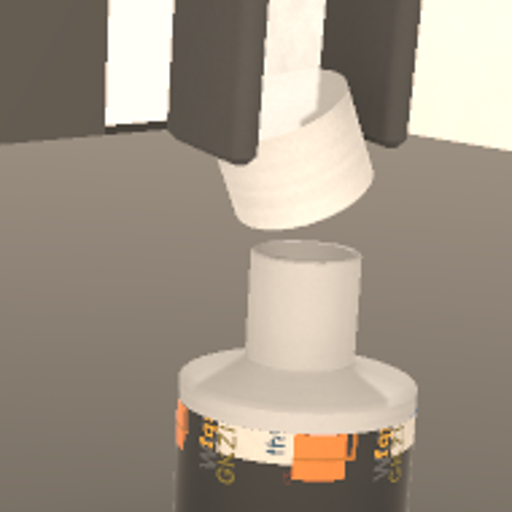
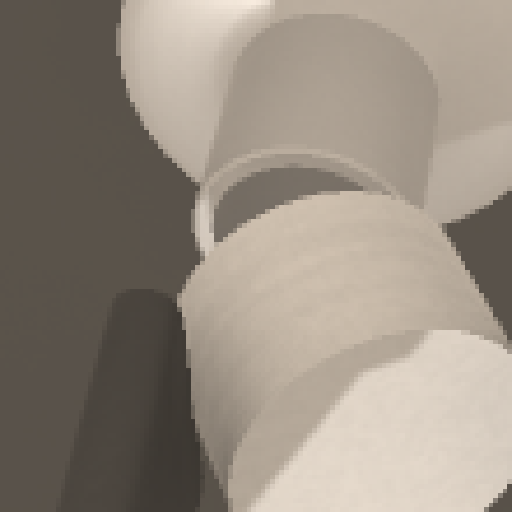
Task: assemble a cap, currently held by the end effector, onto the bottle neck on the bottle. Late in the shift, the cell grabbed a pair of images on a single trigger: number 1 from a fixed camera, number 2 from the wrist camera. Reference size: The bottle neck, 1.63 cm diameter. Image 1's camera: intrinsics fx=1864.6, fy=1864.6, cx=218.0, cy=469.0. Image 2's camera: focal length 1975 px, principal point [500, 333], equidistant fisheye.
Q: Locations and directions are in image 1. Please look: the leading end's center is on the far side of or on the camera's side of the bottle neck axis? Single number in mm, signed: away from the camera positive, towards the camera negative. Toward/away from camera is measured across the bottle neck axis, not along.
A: -2.4
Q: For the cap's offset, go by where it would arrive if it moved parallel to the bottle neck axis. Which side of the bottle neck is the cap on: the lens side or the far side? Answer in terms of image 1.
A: the lens side
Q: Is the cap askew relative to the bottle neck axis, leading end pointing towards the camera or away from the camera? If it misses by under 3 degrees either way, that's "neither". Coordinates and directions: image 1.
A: away
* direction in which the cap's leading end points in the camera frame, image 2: [-0.37, -0.64, 0.67]
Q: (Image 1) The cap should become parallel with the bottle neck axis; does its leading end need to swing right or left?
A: left
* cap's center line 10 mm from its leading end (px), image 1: [285, 131]
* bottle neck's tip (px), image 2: [304, 237]
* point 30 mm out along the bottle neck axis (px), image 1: [319, 42]
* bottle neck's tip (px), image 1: [306, 250]
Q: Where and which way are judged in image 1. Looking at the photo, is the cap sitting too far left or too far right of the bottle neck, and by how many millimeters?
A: Too far left, 0.8 mm
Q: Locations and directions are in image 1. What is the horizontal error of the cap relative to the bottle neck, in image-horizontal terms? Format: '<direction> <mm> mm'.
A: left 0.8 mm
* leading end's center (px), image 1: [304, 193]
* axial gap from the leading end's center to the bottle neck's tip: 8.9 mm
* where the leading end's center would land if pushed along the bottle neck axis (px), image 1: [300, 253]
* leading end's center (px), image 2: [314, 312]
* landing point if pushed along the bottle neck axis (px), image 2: [332, 224]
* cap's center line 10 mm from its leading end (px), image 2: [363, 410]
